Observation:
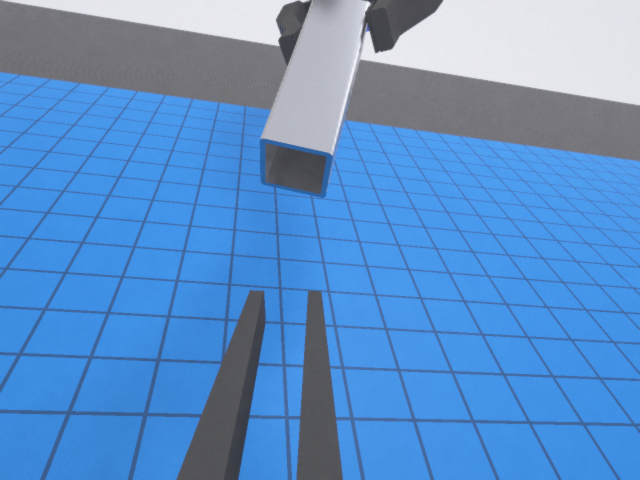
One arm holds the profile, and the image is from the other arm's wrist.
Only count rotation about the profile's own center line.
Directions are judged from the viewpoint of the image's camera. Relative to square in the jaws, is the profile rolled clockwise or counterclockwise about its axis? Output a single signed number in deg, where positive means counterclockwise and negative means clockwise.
-27

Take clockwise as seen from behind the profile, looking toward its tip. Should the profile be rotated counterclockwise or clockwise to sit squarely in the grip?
clockwise

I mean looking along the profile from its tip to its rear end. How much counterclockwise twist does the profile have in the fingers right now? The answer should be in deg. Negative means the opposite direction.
-27

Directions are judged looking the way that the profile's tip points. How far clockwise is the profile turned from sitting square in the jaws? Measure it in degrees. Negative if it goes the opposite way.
-27
